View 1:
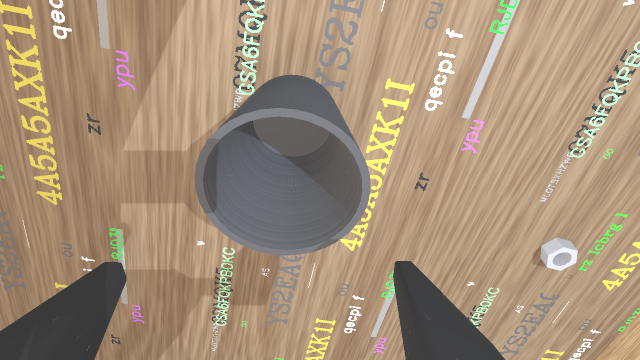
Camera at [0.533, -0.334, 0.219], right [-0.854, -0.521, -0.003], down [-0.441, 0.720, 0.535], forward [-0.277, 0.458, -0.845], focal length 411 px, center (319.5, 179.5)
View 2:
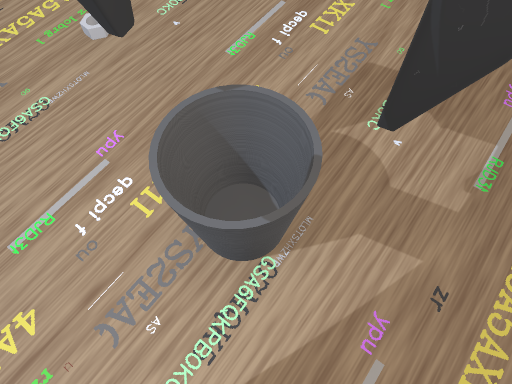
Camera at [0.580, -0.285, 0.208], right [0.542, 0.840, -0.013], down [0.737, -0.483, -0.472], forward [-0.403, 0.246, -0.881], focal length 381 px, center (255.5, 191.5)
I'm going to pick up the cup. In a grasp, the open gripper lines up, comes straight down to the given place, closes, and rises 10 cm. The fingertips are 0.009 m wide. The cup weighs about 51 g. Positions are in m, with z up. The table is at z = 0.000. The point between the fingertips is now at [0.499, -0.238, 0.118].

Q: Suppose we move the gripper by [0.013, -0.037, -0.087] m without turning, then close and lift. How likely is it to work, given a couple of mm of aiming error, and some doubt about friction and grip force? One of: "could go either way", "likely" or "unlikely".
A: unlikely
